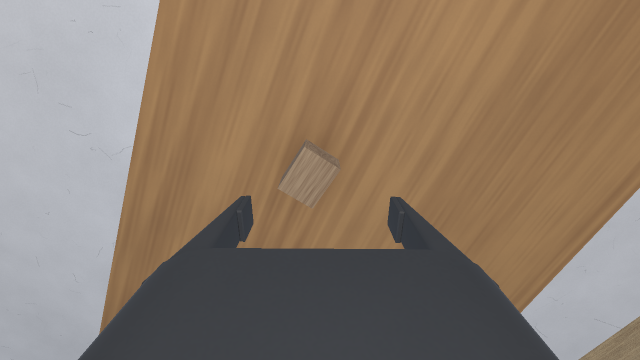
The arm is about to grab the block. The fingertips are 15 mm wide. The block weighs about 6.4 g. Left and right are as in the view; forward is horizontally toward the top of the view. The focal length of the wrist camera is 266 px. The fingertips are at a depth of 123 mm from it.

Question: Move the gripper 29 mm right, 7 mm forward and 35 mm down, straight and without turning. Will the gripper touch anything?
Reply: Yes.

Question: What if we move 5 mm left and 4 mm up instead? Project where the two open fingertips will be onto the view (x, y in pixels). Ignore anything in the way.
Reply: [239, 213] and [379, 214]

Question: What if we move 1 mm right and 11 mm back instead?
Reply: [257, 230] and [389, 231]

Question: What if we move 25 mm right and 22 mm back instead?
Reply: [307, 250] and [434, 251]

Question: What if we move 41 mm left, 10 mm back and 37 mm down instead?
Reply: [201, 195] and [304, 196]
